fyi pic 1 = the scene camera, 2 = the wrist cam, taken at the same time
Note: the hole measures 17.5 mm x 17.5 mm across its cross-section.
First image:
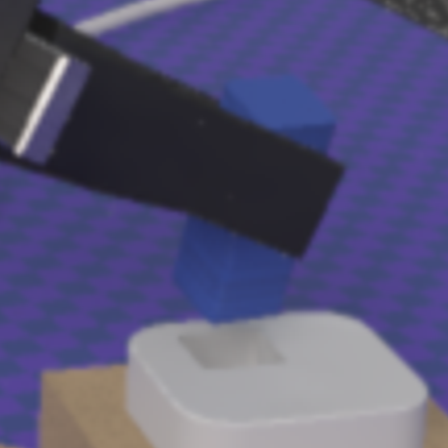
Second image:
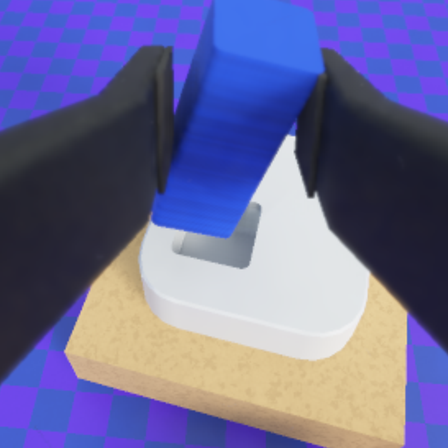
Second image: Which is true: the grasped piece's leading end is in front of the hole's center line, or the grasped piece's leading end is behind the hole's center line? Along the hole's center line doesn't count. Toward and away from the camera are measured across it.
Behind
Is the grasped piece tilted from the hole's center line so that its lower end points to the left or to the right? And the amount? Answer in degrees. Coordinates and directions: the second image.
Left, 15.5°
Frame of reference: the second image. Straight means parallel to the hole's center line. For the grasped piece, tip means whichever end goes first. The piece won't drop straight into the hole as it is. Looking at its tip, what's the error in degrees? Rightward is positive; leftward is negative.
-15.5°
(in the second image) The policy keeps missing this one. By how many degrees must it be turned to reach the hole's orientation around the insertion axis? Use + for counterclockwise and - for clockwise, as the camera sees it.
-12.3°
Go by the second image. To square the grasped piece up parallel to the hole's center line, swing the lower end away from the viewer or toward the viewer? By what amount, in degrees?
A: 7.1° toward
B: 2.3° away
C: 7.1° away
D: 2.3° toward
B
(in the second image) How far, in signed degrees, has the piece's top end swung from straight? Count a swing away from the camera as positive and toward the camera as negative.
+2.3°
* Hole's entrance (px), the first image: (231, 349)
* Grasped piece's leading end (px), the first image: (224, 295)
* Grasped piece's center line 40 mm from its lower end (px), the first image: (274, 125)
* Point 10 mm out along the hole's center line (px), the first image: (234, 301)
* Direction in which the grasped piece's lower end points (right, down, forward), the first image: [-0.24, 0.87, 0.43]
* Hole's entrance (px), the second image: (217, 227)
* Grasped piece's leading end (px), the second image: (193, 198)
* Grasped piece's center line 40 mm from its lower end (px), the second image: (255, 55)
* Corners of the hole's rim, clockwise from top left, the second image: (190, 188), (263, 203), (248, 270), (168, 252)
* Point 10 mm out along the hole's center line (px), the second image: (218, 201)
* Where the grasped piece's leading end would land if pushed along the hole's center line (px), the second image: (193, 222)
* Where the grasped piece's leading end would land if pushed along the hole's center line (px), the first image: (222, 338)
